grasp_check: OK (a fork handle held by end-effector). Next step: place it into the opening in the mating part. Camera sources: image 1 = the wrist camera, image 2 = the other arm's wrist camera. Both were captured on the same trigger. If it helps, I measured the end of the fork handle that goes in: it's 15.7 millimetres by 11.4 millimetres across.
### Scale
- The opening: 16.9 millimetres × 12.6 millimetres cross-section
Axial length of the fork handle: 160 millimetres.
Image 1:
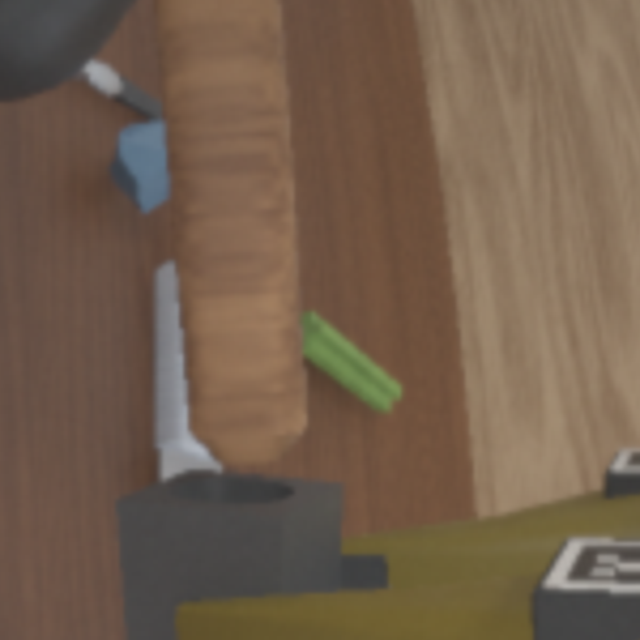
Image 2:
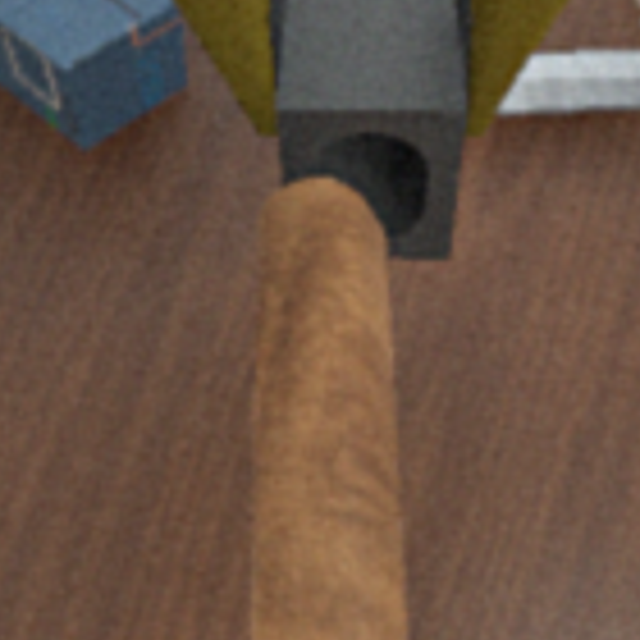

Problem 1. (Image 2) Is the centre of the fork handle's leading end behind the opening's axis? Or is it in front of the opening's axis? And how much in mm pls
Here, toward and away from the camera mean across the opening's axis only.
In front, 0.1 mm

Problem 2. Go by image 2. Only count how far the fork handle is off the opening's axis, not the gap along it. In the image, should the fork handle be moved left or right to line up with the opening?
Right

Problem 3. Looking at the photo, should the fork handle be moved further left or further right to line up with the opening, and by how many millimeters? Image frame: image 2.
Further right, 5.1 mm

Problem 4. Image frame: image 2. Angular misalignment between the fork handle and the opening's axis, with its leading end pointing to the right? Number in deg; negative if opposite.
-2

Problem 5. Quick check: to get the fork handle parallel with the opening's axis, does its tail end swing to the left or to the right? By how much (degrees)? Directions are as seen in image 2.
Left, 2 degrees

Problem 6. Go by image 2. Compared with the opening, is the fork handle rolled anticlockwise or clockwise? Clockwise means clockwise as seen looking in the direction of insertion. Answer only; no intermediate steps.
Anticlockwise

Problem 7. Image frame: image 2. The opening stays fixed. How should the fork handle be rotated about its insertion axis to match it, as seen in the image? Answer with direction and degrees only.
clockwise 24 degrees

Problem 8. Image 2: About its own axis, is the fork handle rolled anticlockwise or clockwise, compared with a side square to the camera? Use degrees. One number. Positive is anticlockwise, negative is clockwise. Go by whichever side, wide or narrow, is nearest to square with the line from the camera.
25
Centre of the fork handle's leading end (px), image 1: (249,457)
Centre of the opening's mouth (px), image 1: (231,490)
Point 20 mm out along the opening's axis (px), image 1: (226,339)
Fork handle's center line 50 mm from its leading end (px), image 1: (223,84)
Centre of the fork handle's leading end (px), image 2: (322,207)
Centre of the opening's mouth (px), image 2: (370,188)
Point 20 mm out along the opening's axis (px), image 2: (370,312)
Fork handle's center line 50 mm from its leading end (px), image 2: (330,604)
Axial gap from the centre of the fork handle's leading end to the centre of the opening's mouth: 3.5 mm
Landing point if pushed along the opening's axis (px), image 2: (323,187)
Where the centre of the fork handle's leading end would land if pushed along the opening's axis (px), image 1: (250,482)
